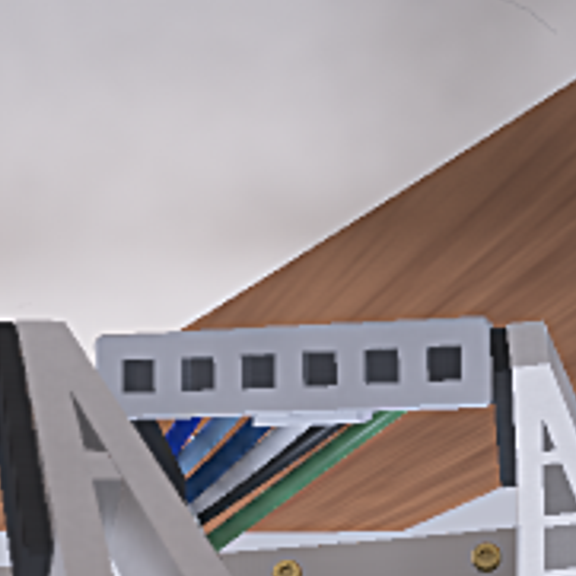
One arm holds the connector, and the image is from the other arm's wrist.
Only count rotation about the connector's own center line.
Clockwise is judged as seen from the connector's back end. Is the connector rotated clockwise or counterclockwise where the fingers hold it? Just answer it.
counterclockwise
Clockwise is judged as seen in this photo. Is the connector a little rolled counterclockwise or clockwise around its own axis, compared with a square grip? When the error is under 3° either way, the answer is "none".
clockwise
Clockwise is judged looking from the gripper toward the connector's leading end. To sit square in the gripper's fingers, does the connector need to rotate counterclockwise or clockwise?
clockwise
